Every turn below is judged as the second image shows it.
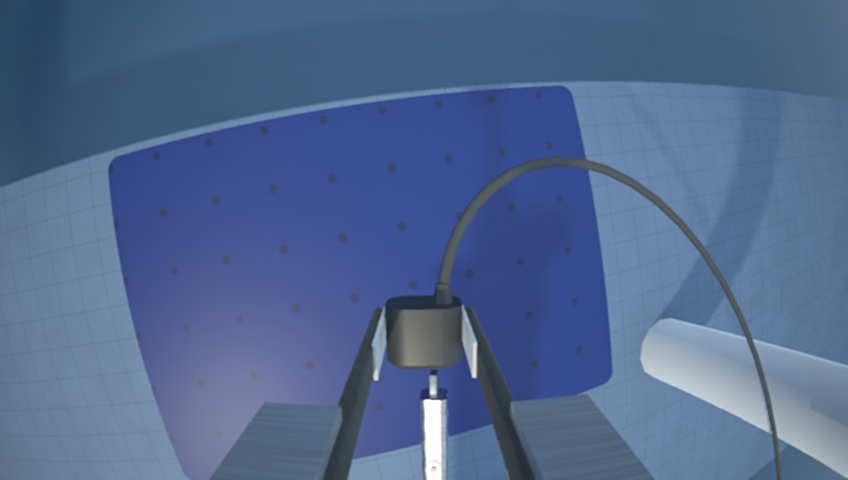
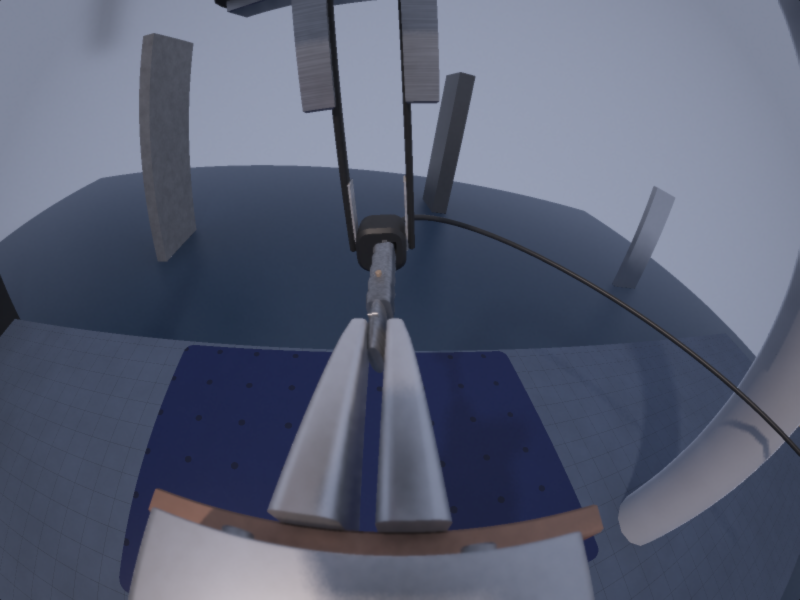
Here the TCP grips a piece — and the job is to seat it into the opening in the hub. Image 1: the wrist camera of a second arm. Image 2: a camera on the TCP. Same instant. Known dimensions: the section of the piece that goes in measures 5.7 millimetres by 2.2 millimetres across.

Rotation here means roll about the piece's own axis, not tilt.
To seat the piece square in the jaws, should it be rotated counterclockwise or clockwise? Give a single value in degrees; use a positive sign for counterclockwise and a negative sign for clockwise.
-10

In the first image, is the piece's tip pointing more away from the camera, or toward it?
toward
